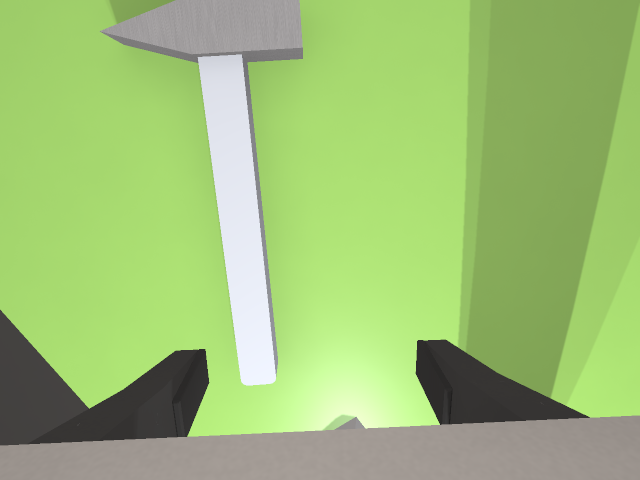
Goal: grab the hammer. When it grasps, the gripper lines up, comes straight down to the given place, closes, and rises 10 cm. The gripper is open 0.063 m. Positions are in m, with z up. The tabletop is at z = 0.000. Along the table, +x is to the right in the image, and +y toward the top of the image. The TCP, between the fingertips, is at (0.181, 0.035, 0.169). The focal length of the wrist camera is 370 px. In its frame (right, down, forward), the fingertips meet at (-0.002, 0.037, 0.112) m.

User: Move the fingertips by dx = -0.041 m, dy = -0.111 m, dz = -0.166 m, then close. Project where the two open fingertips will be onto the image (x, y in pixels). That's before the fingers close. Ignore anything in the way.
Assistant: (220, 369) and (298, 365)

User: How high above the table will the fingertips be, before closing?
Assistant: 0.003 m

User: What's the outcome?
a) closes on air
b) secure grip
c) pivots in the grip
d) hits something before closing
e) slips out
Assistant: c

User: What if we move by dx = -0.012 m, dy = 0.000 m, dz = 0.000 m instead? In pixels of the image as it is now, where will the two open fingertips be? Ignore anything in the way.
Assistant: (166, 366) and (376, 357)

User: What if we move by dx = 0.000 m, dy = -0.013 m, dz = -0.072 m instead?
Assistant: (246, 304) and (373, 300)
